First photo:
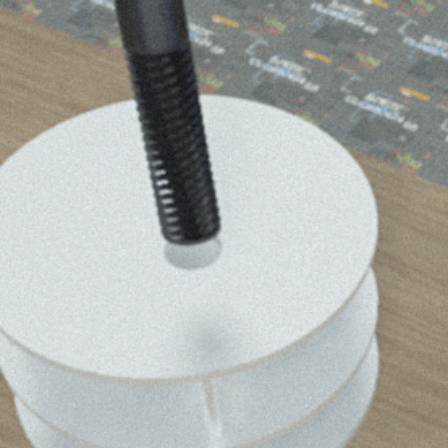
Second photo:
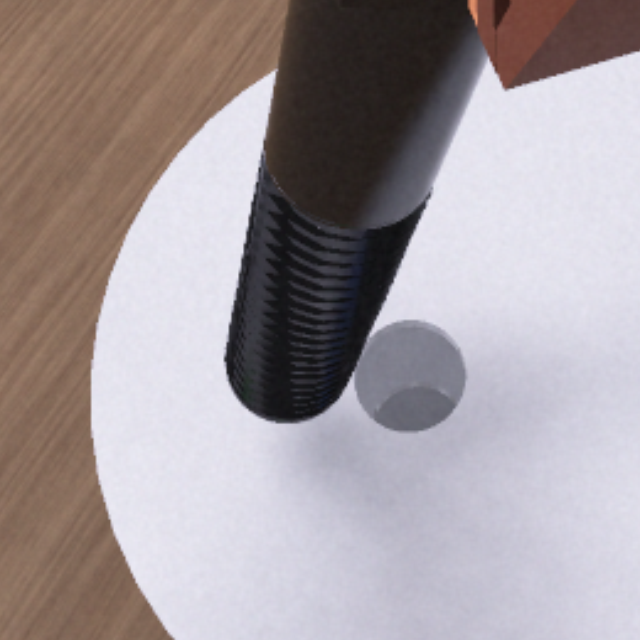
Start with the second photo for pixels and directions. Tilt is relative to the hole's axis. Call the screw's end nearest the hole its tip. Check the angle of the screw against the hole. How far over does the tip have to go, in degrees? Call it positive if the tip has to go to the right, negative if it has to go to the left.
+15°
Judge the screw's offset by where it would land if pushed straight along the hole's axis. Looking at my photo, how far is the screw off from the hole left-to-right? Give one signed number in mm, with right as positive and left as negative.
-18.8 mm
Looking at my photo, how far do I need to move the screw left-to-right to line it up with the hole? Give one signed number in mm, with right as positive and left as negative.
+18.8 mm
